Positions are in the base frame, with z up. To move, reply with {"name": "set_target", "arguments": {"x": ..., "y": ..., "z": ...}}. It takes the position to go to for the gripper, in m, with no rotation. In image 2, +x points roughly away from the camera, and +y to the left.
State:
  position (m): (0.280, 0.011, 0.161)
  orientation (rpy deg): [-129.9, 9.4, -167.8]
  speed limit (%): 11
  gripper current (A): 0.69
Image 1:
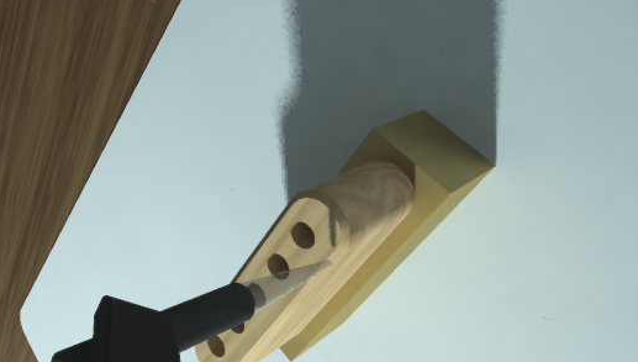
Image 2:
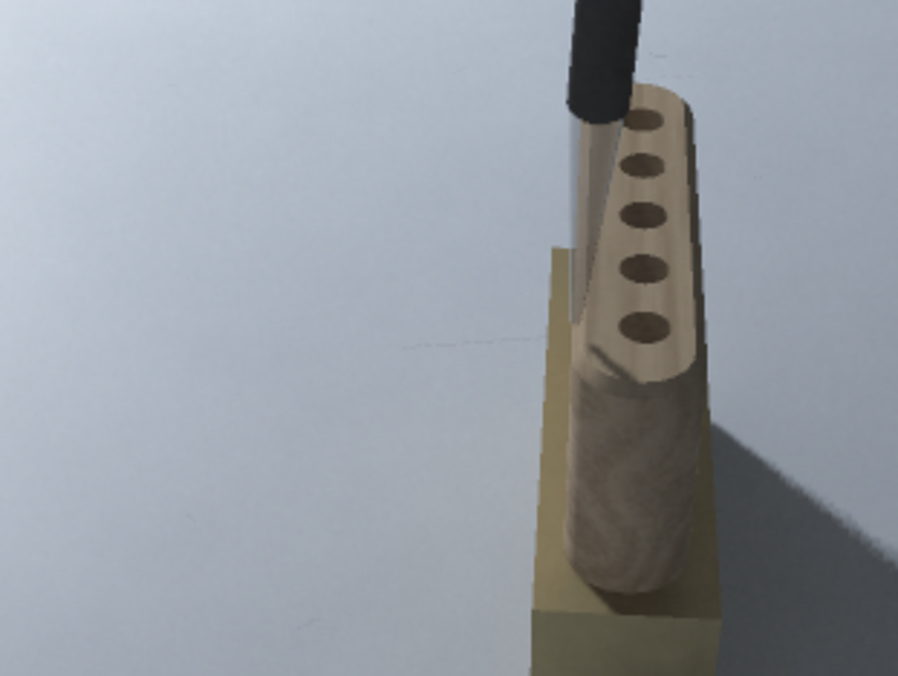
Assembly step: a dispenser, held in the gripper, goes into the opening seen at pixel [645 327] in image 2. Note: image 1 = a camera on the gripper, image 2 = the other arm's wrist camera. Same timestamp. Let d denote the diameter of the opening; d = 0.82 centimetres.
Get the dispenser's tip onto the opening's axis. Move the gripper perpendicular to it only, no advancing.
{"name": "set_target", "arguments": {"x": 0.282, "y": 0.000, "z": 0.161}}
